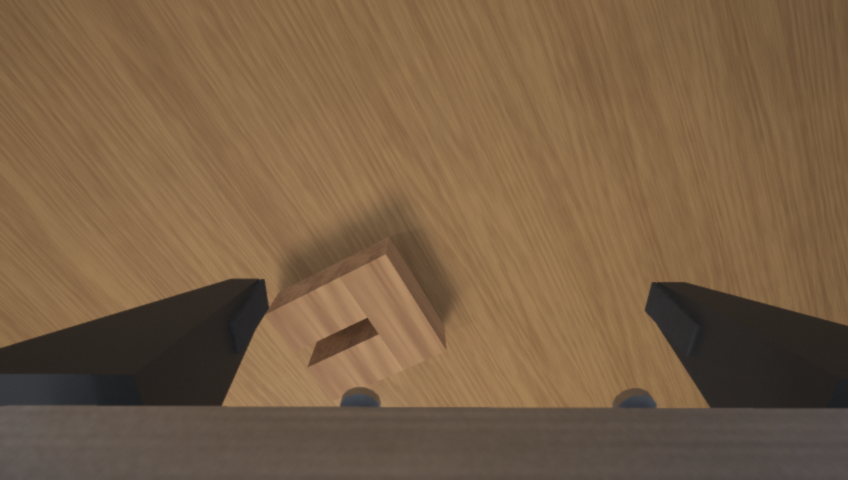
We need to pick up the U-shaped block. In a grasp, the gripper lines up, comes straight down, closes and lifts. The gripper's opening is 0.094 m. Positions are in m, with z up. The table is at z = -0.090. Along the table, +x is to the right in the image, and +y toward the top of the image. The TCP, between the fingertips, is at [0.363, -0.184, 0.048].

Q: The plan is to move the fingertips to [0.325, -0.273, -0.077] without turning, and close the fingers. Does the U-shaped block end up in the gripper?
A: No

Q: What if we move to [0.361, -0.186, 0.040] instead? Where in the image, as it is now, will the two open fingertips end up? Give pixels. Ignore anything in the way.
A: [268, 283] and [621, 285]

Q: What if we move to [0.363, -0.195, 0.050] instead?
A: [270, 335] and [642, 337]

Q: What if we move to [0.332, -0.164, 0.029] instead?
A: [163, 191] and [513, 195]

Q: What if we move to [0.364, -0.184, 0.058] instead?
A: [256, 316] and [674, 319]
